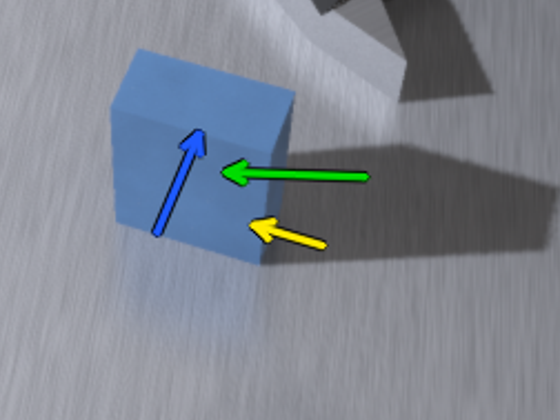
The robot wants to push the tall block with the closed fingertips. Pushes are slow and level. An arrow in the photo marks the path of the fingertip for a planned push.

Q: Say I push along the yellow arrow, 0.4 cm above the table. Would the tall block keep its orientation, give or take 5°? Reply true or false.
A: true
